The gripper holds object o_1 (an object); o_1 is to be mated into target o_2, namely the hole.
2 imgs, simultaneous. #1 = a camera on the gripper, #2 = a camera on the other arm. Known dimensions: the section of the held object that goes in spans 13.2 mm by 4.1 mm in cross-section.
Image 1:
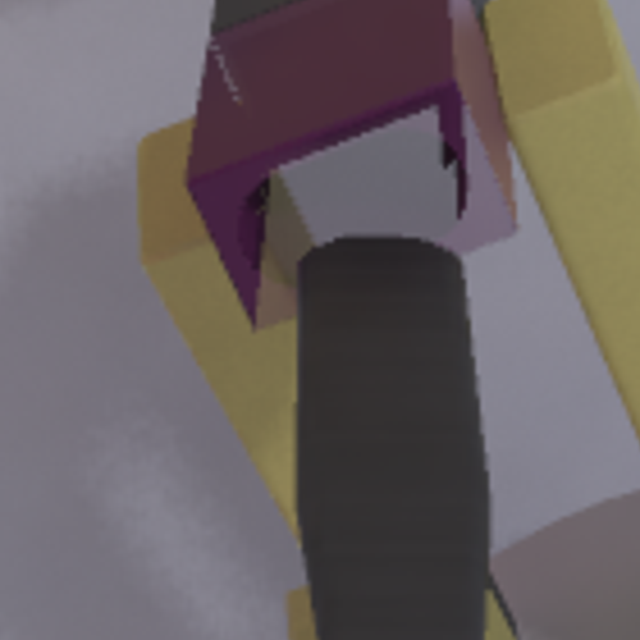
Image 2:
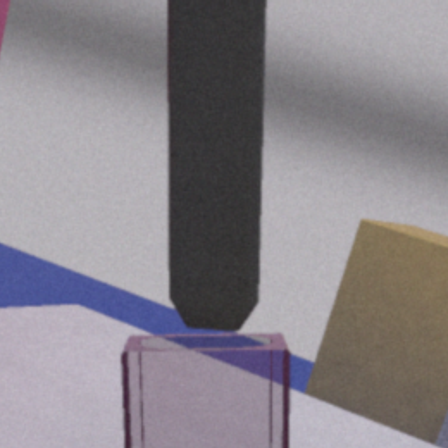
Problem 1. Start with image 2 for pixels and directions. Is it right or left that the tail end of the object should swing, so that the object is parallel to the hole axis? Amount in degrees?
1° left
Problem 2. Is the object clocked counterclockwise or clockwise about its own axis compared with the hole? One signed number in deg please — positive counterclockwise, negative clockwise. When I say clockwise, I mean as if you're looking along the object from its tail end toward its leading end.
-23
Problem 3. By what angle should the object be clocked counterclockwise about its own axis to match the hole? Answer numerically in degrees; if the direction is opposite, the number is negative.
23
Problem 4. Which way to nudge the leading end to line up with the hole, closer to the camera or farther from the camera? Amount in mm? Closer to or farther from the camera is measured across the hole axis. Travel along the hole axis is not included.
3.2 mm farther
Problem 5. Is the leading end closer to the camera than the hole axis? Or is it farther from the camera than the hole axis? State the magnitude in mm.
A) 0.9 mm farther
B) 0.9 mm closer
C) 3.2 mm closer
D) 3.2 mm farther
C
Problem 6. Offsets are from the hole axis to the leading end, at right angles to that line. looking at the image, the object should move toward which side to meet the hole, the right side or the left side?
the left side
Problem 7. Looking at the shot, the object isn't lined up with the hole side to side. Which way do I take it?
Left
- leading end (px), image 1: [379, 250]
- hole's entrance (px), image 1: [352, 209]
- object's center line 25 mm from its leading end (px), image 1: [387, 388]
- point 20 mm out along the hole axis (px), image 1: [349, 311]
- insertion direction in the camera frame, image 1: [-0.01, -0.52, 0.85]
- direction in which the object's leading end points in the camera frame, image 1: [-0.03, -0.53, 0.85]
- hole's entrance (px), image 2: [205, 341]
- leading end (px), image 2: [213, 328]
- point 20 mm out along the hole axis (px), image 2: [203, 196]
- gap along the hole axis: 2.4 mm
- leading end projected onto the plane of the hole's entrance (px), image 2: [213, 345]
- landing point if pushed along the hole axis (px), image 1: [379, 239]
